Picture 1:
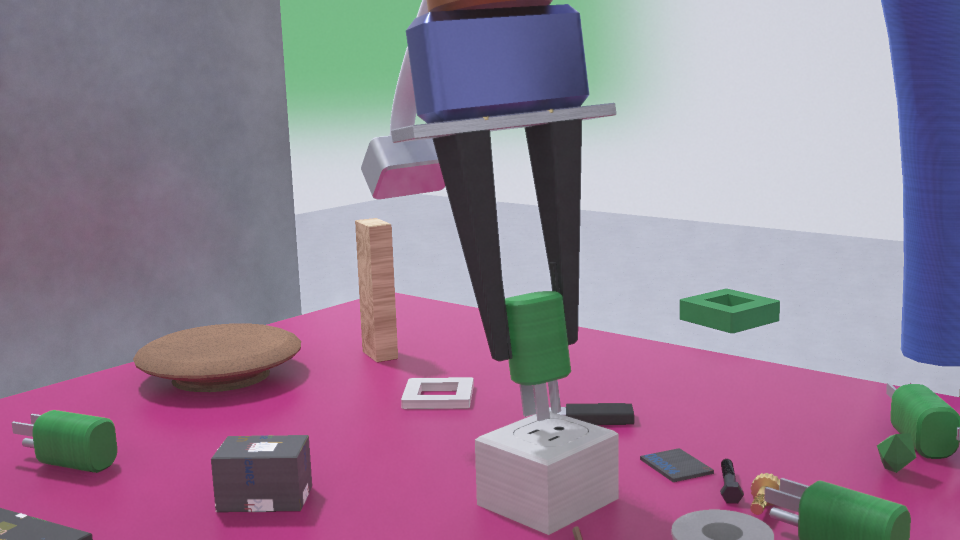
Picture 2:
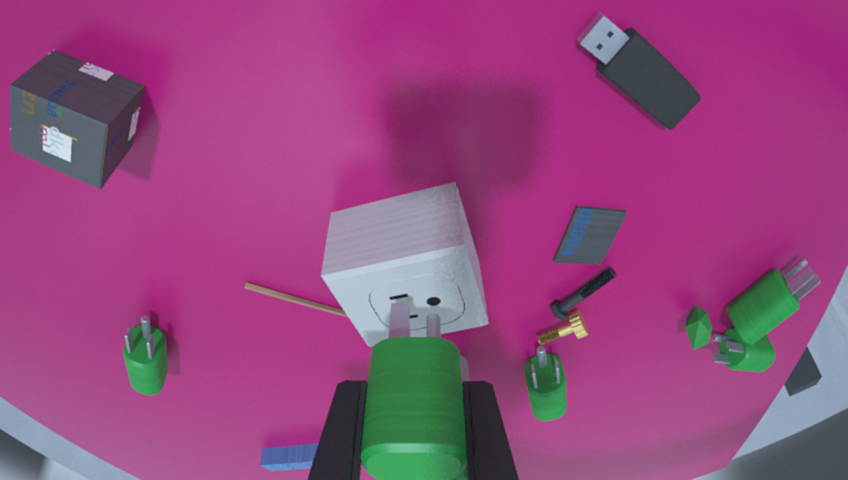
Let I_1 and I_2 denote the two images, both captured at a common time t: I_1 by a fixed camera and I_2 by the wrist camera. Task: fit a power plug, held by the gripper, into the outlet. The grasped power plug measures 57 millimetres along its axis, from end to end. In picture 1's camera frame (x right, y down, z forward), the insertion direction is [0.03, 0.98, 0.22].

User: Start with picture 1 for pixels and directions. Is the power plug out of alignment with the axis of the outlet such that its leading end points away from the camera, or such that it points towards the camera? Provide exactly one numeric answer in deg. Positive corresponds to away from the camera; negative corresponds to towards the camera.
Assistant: -6

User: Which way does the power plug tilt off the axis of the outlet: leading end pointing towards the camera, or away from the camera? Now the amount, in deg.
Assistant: 6° towards

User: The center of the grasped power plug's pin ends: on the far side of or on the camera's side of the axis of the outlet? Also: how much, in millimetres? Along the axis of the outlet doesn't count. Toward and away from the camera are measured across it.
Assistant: 2.0 mm to the far side

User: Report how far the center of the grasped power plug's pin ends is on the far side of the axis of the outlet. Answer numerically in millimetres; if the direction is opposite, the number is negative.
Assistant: 2.0

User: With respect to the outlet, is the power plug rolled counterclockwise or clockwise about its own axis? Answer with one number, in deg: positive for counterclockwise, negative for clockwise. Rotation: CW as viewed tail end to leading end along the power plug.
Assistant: -16
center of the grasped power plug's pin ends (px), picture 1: (546, 415)
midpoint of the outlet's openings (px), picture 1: (550, 431)
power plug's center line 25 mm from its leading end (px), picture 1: (539, 363)
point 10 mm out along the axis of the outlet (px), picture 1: (550, 411)
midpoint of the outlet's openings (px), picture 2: (417, 304)
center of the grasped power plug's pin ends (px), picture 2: (416, 317)
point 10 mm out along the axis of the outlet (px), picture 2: (418, 327)
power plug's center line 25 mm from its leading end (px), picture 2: (415, 374)
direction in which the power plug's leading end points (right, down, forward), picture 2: [0.00, -0.59, 0.81]
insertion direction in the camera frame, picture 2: [-0.04, -0.70, 0.72]
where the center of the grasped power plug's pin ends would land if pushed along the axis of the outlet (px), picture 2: (415, 299)
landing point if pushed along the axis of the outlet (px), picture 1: (546, 430)
